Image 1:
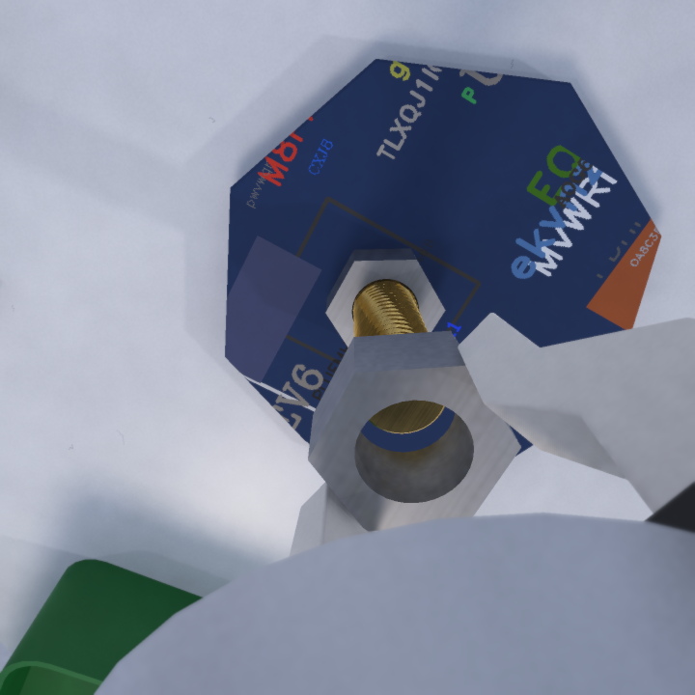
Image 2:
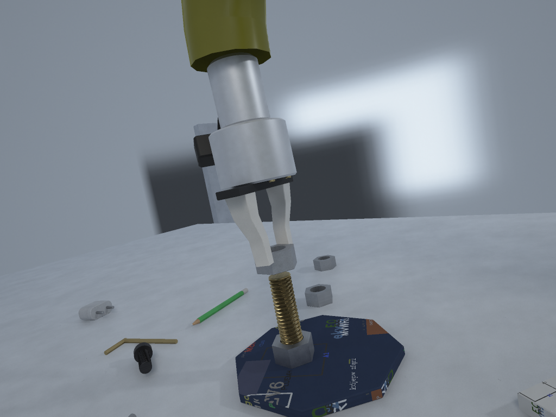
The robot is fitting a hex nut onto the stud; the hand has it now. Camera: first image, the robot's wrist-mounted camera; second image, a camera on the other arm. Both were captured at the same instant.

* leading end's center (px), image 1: (404, 407)
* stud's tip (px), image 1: (403, 395)
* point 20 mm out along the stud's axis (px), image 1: (413, 445)
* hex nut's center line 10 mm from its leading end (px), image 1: (409, 433)
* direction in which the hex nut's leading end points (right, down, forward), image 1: [0.00, -0.37, 0.93]
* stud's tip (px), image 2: (279, 275)
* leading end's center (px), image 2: (277, 268)
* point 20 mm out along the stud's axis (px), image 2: (274, 252)
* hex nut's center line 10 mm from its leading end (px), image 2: (275, 257)
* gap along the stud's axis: 6.0 mm
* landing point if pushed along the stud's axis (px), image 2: (278, 275)
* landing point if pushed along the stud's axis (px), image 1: (401, 394)
